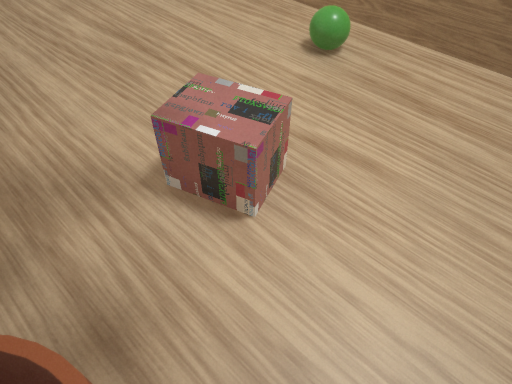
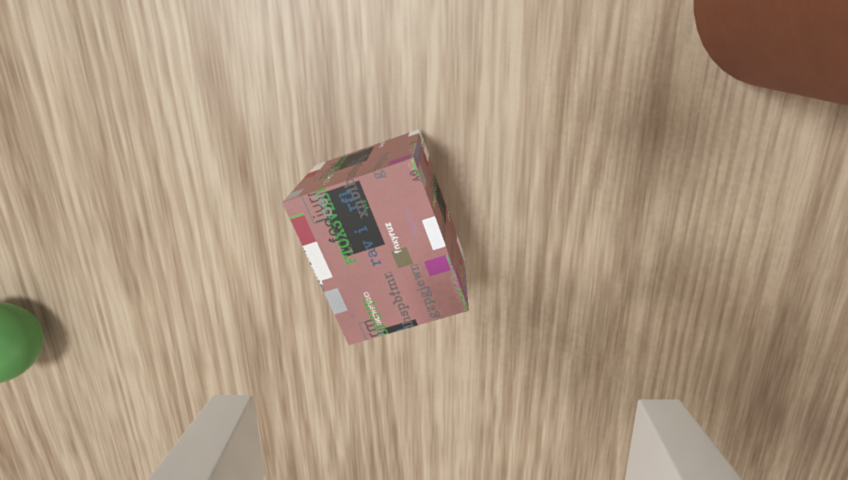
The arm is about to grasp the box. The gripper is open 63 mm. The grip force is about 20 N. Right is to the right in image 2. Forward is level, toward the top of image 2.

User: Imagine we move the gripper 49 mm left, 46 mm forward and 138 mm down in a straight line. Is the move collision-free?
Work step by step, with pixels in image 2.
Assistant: Path of the gripper's tip: (443, 439) to (313, 76)
Height above the table: 168 mm to 31 mm
Nothing is in the way.
Answer: Yes.
